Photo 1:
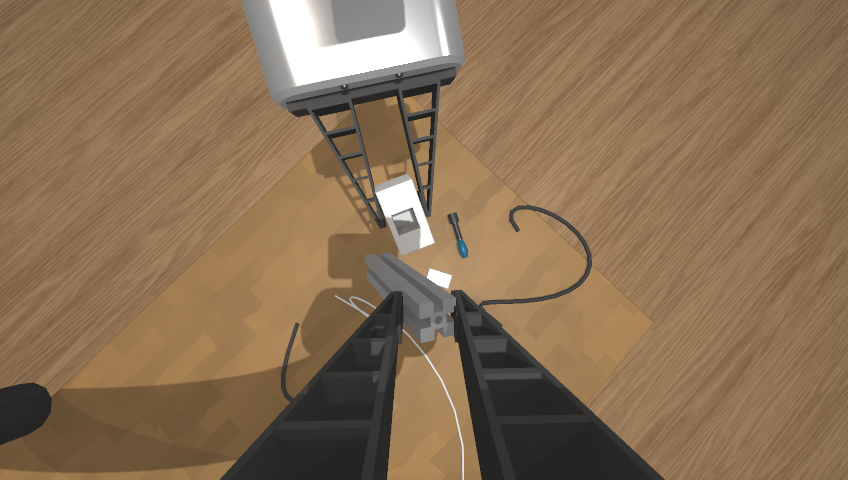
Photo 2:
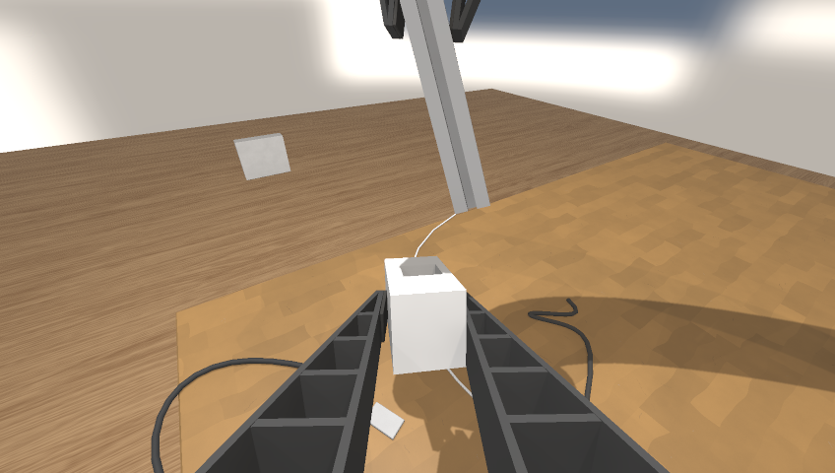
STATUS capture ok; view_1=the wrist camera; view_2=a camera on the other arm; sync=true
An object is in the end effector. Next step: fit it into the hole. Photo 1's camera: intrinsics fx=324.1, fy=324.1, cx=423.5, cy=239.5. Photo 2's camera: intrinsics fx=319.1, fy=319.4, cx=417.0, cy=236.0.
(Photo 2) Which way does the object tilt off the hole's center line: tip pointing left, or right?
right
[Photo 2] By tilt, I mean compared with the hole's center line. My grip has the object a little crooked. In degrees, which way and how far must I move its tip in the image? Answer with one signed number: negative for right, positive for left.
14°
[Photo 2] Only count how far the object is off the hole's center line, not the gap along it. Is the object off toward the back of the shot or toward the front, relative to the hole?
Toward the back
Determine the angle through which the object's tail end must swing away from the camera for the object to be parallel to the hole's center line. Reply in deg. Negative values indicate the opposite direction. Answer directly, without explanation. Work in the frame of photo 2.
6
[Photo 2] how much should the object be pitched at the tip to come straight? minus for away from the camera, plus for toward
+6°
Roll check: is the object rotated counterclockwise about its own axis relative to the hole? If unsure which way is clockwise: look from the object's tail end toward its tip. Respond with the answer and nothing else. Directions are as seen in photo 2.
no
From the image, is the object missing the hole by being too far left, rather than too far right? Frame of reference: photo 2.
No
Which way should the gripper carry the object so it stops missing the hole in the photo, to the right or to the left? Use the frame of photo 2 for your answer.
It should carry it to the left.
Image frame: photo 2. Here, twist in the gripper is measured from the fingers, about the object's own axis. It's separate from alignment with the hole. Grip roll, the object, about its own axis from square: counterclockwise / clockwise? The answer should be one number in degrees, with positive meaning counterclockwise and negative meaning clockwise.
1
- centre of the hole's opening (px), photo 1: (405, 221)
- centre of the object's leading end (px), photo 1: (378, 265)
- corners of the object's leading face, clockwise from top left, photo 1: (365, 255), (389, 252), (390, 275), (367, 278)
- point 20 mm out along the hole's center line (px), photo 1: (409, 230)
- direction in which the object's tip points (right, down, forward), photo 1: [-0.39, -0.16, 0.91]
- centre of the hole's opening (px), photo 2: (420, 269)
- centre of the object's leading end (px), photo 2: (472, 206)
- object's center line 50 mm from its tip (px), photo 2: (443, 88)
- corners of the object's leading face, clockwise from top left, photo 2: (457, 206), (489, 198), (490, 205), (455, 214)
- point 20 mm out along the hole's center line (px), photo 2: (419, 220)
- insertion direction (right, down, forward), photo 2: [0.02, 0.98, 0.17]
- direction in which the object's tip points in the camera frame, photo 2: [0.28, 0.93, 0.25]
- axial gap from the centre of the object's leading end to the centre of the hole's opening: 24.0 mm
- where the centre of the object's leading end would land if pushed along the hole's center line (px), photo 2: (472, 258)
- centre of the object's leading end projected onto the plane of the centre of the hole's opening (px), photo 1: (376, 251)
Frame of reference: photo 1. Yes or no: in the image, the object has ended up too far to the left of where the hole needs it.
Yes
